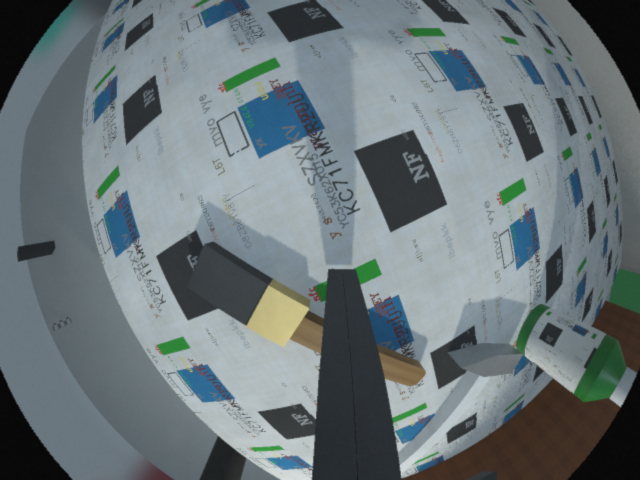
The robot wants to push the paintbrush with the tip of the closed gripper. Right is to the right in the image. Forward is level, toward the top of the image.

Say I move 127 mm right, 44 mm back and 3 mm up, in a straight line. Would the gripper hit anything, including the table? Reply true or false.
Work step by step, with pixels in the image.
Path of the gripper's tip: (340, 274) to (495, 320)
Height above the table: 7 mm to 11 mm
Nothing is in the way.
Answer: false
